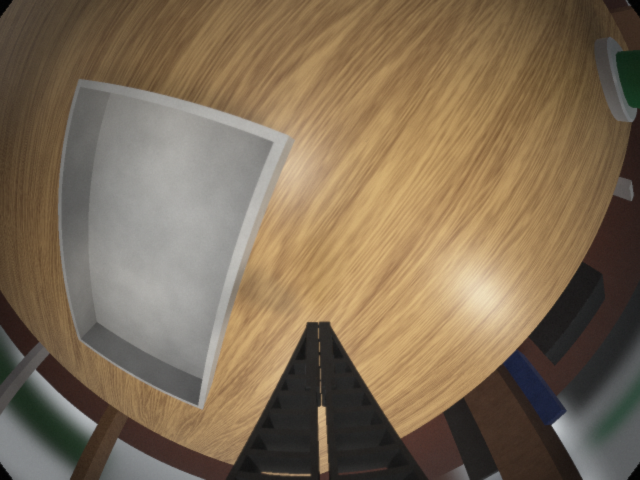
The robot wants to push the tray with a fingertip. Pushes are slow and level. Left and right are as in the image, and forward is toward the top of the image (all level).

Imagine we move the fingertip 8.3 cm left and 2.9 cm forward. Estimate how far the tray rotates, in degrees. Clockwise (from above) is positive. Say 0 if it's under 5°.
0

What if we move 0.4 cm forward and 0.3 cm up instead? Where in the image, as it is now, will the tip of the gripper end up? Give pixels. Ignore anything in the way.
(319, 331)

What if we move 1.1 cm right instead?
(338, 332)

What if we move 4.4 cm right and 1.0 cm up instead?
(402, 340)
